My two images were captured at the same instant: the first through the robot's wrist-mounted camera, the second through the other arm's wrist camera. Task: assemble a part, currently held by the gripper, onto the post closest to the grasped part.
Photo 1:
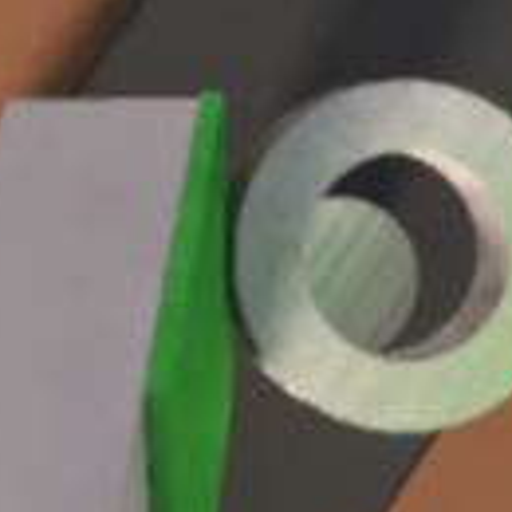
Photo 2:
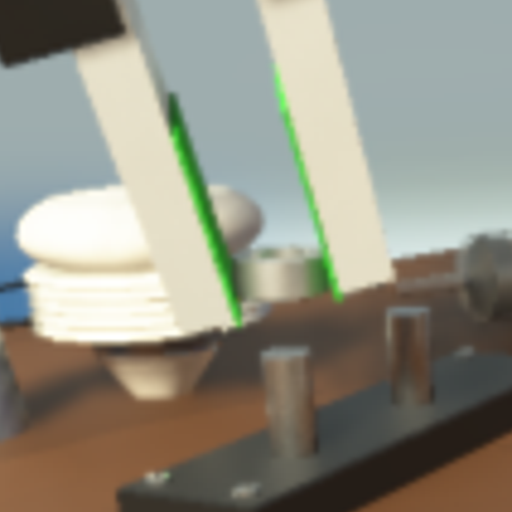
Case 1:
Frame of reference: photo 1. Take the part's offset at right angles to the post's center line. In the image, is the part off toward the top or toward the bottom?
Top

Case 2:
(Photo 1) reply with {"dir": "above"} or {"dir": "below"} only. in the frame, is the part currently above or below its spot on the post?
{"dir": "above"}

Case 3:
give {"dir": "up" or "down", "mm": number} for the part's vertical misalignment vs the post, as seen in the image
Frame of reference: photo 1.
{"dir": "up", "mm": 1.7}
